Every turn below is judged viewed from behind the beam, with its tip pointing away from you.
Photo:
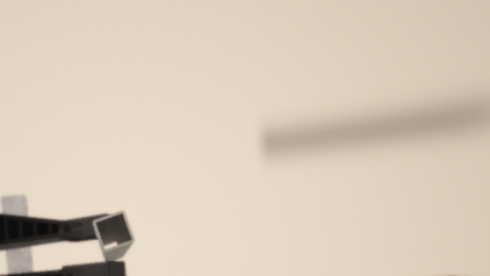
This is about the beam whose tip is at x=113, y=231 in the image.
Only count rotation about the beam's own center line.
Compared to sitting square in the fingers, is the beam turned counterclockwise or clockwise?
Clockwise
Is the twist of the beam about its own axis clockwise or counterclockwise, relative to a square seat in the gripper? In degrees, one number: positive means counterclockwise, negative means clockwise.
-15
